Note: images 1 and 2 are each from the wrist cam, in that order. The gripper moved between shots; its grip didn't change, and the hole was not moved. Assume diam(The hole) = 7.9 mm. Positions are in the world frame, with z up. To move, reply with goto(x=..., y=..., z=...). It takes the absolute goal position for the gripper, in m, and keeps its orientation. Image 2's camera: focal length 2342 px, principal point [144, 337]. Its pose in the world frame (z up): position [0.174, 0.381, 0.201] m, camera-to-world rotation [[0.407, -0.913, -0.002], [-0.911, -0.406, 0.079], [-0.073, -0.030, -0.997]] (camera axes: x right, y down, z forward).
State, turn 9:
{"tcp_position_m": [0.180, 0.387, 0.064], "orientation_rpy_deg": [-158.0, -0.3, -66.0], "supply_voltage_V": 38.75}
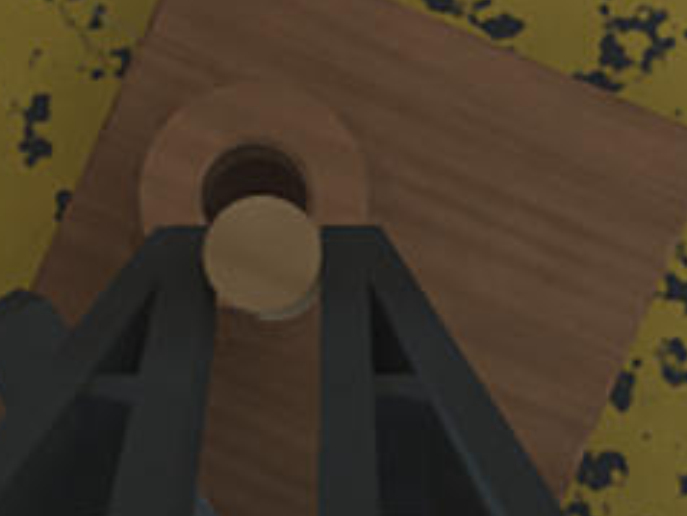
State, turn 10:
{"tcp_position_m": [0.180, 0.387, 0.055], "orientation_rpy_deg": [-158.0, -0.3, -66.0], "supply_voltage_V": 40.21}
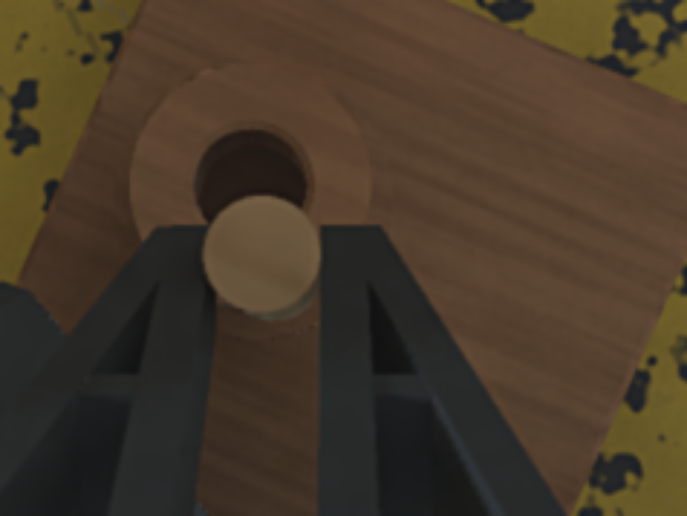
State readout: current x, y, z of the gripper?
[0.180, 0.387, 0.055]
